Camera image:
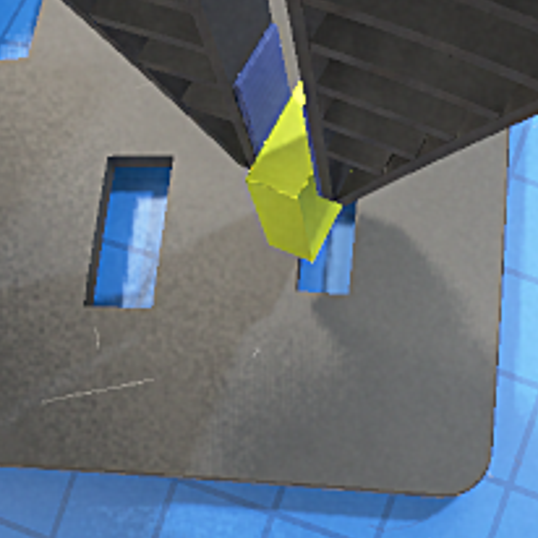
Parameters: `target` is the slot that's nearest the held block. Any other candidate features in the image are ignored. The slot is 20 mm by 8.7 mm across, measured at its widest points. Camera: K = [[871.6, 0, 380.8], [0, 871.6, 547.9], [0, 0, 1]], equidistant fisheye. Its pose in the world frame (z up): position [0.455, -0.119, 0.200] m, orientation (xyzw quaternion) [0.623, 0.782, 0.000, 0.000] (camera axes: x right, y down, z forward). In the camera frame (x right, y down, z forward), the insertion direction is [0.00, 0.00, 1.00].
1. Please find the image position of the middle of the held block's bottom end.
(318, 201)
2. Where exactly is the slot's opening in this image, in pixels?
(327, 235)
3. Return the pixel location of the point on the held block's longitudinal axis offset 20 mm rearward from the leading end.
(307, 143)
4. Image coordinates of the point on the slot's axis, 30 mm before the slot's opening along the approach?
(313, 157)
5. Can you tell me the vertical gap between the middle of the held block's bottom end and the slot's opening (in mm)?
12.1 mm
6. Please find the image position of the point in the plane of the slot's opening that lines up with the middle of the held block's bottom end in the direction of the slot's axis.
(323, 229)
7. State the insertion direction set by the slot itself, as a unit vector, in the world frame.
[0.00, 0.00, -1.00]
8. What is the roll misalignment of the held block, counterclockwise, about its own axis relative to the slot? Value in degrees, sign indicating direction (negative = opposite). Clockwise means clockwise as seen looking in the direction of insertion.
-19.9
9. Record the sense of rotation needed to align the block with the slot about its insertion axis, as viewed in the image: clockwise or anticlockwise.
anticlockwise
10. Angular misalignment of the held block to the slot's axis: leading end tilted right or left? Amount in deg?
0.0°
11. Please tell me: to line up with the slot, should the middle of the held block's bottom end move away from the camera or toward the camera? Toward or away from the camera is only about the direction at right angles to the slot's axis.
Toward
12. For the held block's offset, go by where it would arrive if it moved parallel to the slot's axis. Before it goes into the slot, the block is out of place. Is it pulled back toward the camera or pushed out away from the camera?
Pushed out
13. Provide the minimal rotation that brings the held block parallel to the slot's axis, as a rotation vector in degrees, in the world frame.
[0, 0, 0]
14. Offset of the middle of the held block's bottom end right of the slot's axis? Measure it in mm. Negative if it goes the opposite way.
-0.5
